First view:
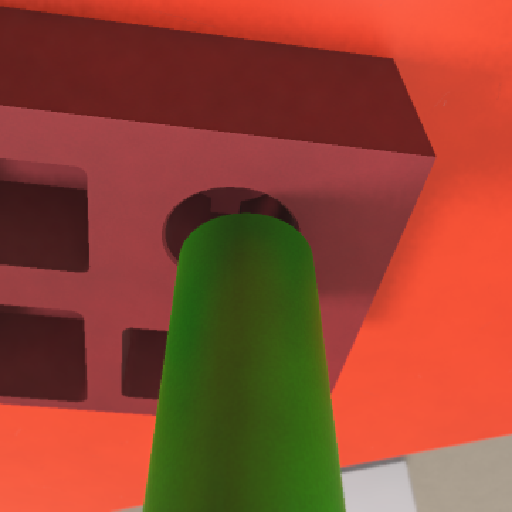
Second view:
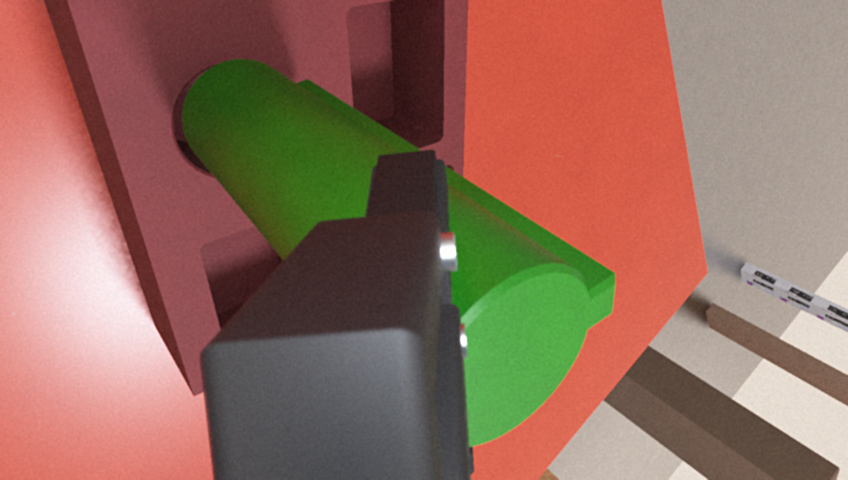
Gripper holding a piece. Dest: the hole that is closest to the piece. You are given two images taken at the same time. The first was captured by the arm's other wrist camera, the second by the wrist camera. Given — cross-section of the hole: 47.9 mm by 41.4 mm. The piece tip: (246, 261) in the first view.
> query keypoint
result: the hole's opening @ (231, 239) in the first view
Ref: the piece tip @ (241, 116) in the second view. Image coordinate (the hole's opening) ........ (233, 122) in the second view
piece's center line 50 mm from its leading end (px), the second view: (301, 170)
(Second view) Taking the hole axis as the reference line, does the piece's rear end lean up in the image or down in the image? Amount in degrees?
down, 1°
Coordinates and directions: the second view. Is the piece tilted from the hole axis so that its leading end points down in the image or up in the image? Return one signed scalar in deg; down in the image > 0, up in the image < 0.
-1
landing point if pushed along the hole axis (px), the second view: (232, 110)
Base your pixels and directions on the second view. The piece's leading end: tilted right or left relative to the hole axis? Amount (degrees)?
right, 3°
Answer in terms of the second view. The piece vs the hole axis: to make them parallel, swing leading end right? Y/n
no
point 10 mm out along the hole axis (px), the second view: (244, 131)
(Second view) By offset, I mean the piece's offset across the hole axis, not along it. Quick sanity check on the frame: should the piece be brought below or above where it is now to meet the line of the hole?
Below
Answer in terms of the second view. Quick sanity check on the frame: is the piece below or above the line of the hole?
Above
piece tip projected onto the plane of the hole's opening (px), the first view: (246, 241)
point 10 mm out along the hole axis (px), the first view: (230, 263)
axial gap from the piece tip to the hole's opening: 8 mm
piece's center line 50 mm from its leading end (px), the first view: (244, 416)
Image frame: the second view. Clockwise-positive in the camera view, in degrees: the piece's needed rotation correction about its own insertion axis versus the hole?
8°
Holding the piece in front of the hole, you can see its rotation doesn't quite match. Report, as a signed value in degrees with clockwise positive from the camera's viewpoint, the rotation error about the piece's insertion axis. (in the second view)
-8 degrees
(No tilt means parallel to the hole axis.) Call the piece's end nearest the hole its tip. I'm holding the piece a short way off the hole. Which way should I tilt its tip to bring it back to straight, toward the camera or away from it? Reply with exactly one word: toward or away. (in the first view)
toward
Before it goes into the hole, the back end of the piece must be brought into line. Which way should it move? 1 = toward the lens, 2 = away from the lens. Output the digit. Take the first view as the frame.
2
